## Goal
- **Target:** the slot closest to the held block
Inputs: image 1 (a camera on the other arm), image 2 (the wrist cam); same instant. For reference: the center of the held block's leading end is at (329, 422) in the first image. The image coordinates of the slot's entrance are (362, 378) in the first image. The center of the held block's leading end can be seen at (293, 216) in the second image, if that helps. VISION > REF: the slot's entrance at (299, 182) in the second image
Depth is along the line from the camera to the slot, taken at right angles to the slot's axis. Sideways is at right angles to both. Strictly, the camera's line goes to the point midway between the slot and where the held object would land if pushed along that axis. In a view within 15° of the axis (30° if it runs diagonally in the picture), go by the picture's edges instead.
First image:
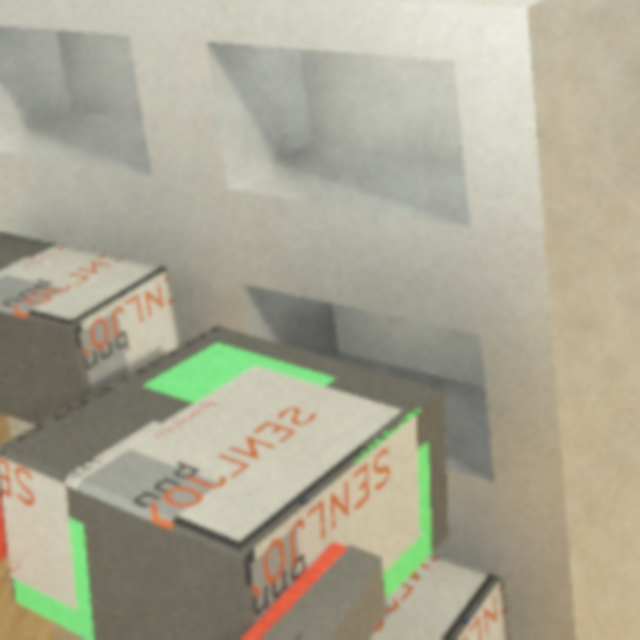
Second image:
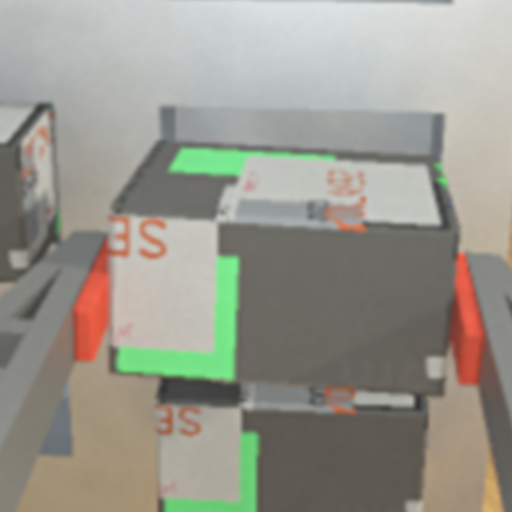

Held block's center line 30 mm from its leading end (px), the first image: (173, 538)
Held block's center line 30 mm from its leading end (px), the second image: (282, 281)
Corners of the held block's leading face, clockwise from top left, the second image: (162, 144), (432, 159), (421, 288), (160, 271)
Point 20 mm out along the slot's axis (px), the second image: (295, 230)
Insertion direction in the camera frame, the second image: [0.08, -0.39, 0.92]
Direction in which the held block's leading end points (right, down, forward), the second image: [0.09, -0.30, 0.95]
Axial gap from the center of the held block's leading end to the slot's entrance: 8 mm
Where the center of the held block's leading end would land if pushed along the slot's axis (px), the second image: (294, 198)
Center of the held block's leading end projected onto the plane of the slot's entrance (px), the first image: (361, 393)
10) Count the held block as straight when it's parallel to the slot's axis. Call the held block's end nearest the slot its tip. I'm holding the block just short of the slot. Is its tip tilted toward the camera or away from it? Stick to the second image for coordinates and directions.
Away from the camera.
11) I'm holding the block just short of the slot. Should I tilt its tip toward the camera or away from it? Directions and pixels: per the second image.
Toward the camera.
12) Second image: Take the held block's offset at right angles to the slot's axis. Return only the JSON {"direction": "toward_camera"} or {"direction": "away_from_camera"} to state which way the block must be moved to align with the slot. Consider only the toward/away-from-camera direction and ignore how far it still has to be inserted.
{"direction": "toward_camera"}
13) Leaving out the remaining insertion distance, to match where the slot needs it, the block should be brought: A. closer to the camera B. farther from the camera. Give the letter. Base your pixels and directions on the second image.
A
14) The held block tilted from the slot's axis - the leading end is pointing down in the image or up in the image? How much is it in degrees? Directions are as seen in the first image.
Down, 4°
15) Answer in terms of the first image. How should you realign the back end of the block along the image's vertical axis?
Tilt it down
